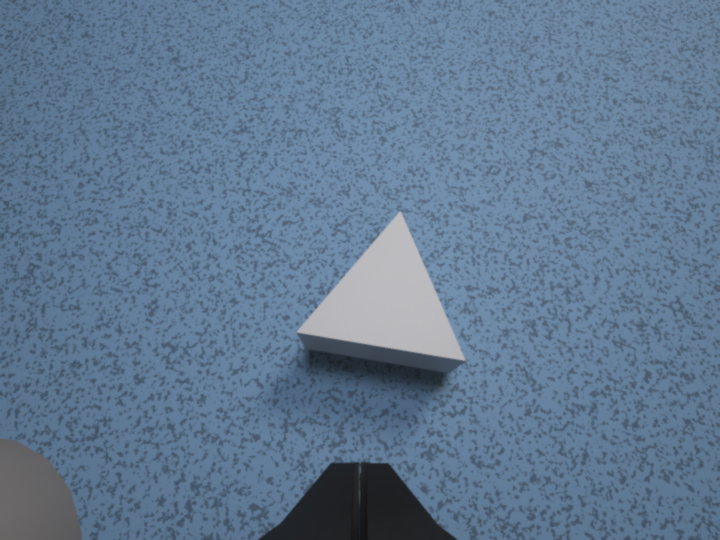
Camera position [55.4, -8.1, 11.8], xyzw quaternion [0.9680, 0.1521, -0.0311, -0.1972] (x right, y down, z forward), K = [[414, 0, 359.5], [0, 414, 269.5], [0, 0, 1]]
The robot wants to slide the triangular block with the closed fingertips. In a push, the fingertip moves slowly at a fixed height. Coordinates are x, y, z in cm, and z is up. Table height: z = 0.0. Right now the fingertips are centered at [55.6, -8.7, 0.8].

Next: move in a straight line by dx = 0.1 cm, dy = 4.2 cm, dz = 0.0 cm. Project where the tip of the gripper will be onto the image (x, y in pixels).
[407, 316]

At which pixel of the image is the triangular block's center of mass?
[385, 308]

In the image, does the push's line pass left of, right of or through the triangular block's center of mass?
Right of it

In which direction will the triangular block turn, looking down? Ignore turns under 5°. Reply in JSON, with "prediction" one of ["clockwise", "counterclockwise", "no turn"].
{"prediction": "counterclockwise"}

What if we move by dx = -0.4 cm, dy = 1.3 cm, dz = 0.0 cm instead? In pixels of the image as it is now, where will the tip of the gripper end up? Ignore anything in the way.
[360, 415]
